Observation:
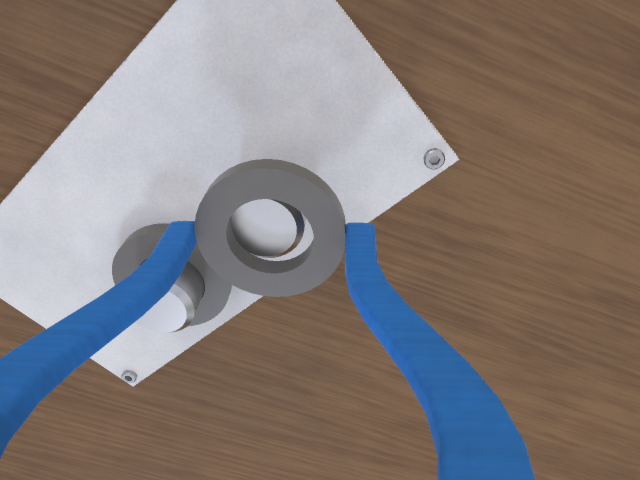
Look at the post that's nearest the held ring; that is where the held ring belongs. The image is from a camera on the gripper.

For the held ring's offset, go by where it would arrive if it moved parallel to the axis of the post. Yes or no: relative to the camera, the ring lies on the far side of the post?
No

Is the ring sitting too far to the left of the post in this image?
No

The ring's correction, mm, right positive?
-3 mm
